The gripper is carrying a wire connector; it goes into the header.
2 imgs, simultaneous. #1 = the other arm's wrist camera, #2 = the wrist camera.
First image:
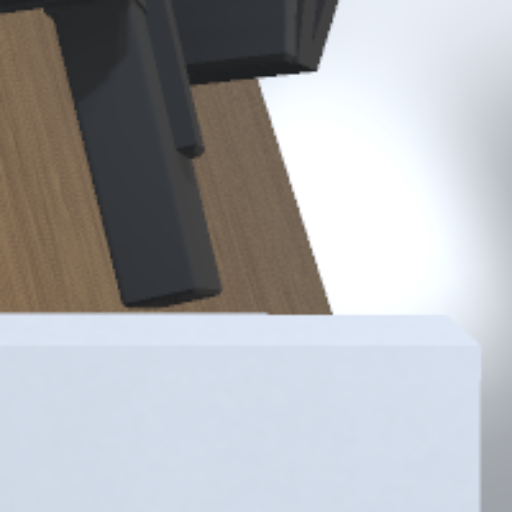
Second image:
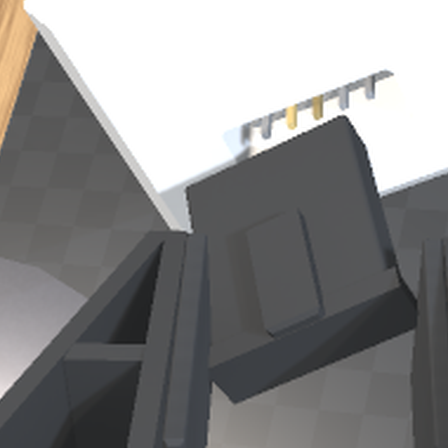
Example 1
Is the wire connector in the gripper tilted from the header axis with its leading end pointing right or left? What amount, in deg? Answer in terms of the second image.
Left, 11°
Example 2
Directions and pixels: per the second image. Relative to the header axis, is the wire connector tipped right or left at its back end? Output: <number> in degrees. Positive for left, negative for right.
-11
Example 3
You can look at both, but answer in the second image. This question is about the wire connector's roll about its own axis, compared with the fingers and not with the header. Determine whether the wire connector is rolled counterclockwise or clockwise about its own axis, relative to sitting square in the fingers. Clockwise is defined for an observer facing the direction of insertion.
Counterclockwise
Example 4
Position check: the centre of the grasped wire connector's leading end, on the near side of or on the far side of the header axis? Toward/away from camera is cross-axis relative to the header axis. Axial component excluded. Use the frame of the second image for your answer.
Far side
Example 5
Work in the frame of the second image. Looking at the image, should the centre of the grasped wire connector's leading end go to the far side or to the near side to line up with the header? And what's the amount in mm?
Near side, 2 mm
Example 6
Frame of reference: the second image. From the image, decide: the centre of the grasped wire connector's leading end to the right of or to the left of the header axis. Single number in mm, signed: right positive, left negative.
-3
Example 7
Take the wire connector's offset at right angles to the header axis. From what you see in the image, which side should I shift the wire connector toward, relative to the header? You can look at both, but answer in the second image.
The right
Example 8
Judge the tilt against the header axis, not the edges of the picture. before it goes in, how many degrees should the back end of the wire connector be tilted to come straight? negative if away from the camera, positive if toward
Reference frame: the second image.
+8°
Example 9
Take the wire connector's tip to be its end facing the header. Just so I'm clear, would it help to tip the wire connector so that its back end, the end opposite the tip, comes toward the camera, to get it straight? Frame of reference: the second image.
Yes
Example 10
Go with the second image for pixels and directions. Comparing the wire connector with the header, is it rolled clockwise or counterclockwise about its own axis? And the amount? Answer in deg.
Counterclockwise, 1°
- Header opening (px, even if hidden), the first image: [169, 347]
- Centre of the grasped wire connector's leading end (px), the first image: [176, 301]
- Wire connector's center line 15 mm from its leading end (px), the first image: [123, 75]
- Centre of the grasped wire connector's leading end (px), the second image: [275, 166]
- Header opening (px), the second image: [317, 126]
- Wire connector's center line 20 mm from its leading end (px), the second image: [313, 345]
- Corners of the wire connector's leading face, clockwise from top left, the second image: [182, 185], [344, 110], [367, 147], [209, 219]
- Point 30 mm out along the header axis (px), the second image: [312, 364]
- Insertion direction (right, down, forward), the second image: [0.01, -0.72, 0.69]
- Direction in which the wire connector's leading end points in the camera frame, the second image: [-0.17, -0.81, 0.57]
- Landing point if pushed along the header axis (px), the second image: [276, 143]
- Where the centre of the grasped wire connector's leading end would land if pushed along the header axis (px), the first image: [176, 352]
